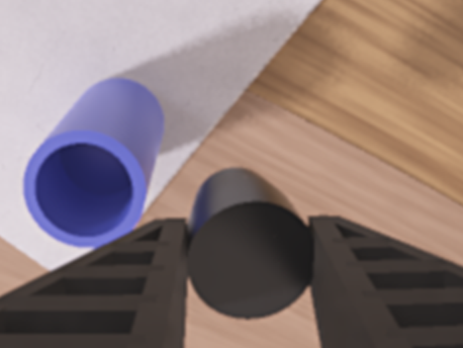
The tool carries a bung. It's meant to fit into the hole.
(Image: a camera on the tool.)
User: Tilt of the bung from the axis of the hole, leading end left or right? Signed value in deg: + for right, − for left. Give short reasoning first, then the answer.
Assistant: Leading end at (234, 206)
20 mm back along its center line: (249, 252)
If it were straight, that would be at (237, 253)
The difference has a component of 11.0 px right
At about 6.31 px/mm, that's 11.0 / 6.31 = 1.7 mm
Its tail end leans asin(1.7 / 20) = 5° that way, so its leading end points left
Final answer: -5

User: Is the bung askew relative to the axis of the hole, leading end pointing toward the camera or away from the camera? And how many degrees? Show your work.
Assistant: Leading end at (234, 206)
20 mm back along its center line: (249, 252)
If it were straight, that would be at (237, 253)
The difference has a component of 3.2 px toward the camera
At about 5.82 px/mm, that's 3.2 / 5.82 = 0.5 mm
Its tail end leans asin(0.5 / 20) = 1° that way, so its leading end points away from the camera
Final answer: Away, 1°

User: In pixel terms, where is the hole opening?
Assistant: (83, 191)

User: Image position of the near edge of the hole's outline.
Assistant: (91, 143)

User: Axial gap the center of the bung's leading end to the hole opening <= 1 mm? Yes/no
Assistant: No

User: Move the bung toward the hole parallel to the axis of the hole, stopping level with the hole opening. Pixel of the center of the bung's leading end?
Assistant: (234, 197)

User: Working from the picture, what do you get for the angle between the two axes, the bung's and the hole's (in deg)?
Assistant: 5°
